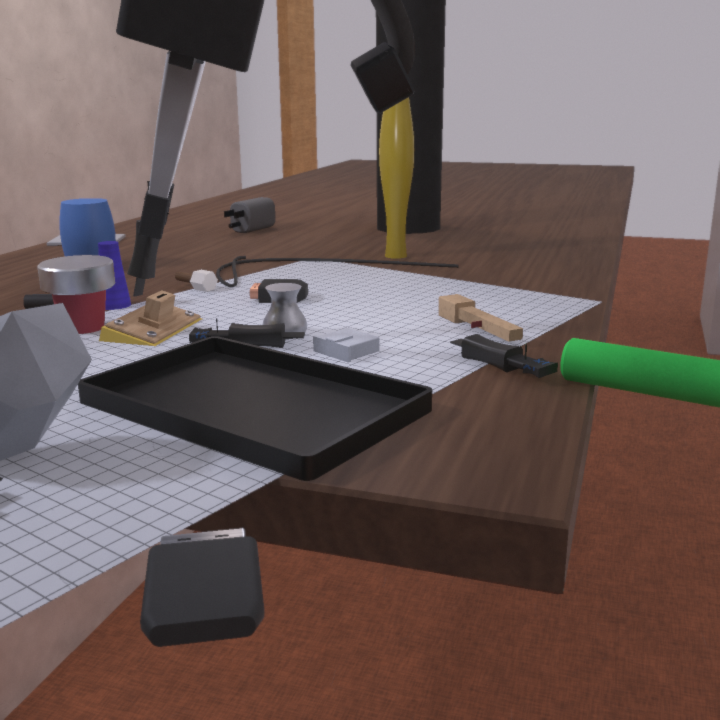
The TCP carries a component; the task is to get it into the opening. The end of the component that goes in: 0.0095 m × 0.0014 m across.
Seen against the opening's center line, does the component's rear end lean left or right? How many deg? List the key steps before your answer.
Tip at (137, 295)
30 mm back along its center line: (146, 244)
If it were straight, that would be at (144, 245)
The difference has a component of 1.9 px right
At about 1.86 px/mm, that's 1.9 / 1.86 = 1.0 mm
Its rear end leans asin(1.0 / 30) = 2° that way, so its tip points left
So: right, 2°
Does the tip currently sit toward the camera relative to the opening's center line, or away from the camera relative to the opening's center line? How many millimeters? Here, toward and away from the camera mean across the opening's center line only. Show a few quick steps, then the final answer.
Tip at (137, 295), opening at (161, 295)
Gap along the axis ≈ 8.0 mm
Pushed straight in, it lands at (135, 308)
Its miss has a component of 16.5 px toward the camera
Scale that way ≈ 0.62 px/mm
Offset = 16.5 / 0.62 = 26.6 mm
So: toward, 26.6 mm
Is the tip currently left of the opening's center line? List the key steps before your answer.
Tip at (137, 295), opening at (161, 295)
Gap along the axis ≈ 8.0 mm
Pushed straight in, it lands at (135, 308)
Its miss has a component of 23.6 px left
Scale that way ≈ 1.76 px/mm
Offset = 23.6 / 1.76 = 13.4 mm
So: yes
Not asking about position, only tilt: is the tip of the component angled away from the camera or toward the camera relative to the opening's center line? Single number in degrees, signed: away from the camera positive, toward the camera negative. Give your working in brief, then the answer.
If it were straight, the component would be seen about 69° from end-on
It's seen about 76° from end-on
Its rear end leans 76 - 69 = 7° away from the camera, so its tip points toward the camera
So: -7
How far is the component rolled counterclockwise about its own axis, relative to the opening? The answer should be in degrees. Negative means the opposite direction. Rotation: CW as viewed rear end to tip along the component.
-1
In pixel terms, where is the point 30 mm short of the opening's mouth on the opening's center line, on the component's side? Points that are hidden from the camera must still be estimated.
(168, 248)
